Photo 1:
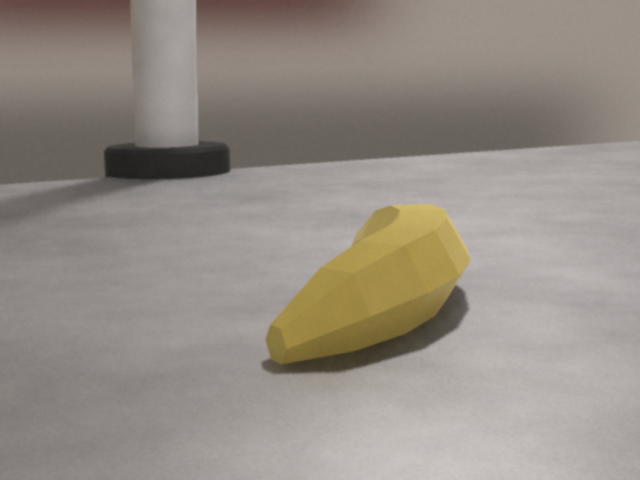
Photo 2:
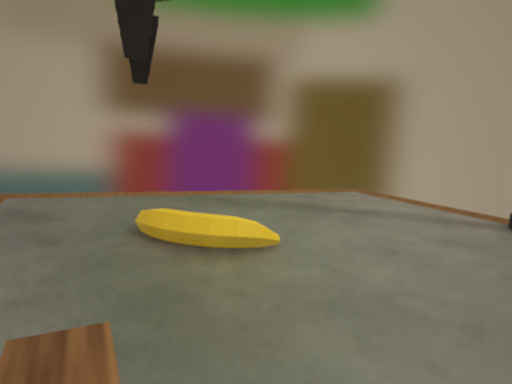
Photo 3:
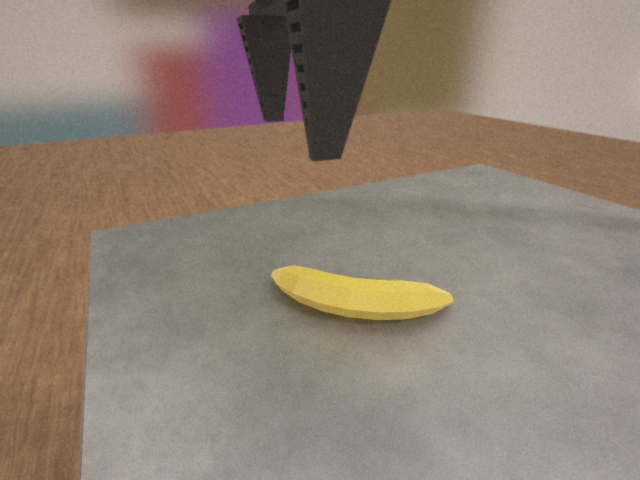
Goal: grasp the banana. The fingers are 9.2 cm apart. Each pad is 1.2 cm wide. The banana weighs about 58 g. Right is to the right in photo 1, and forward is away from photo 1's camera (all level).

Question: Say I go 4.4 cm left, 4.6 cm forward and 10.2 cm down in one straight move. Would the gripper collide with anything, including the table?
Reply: No
